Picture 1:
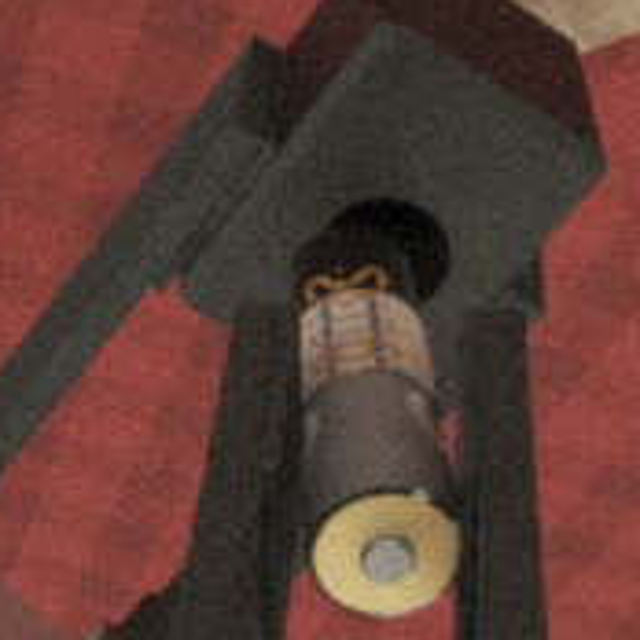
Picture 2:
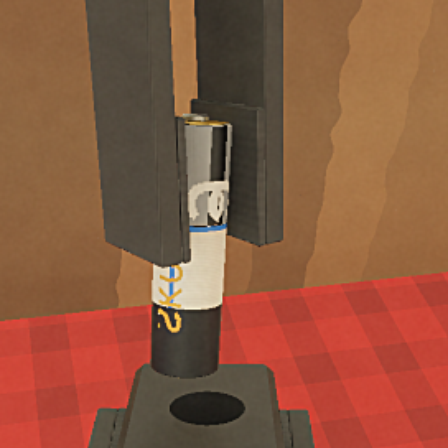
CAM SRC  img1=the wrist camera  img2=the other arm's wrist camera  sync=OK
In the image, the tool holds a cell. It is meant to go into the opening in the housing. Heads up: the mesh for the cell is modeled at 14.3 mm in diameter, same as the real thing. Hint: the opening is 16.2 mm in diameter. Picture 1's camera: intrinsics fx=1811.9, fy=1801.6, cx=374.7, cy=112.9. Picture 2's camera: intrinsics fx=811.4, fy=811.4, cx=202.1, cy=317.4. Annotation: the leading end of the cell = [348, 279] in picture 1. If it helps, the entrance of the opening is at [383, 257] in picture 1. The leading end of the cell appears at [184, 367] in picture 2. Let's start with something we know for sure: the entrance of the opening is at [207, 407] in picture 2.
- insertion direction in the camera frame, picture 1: [0.00, -0.43, 0.90]
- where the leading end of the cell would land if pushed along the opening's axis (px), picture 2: [184, 408]
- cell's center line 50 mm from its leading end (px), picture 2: [195, 121]
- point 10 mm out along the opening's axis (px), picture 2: [207, 364]
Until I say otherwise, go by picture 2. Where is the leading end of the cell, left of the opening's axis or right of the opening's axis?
left
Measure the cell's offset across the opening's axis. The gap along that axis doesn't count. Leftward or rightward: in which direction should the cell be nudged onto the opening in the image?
Rightward
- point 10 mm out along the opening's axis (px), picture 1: [384, 301]
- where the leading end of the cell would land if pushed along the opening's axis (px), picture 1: [349, 238]
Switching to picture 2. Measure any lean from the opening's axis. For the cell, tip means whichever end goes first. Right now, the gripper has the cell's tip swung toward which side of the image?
Left
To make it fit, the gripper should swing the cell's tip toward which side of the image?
Right
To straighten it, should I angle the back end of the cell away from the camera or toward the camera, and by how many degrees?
Toward the camera, 3.7 degrees
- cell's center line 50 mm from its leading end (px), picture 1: [387, 555]
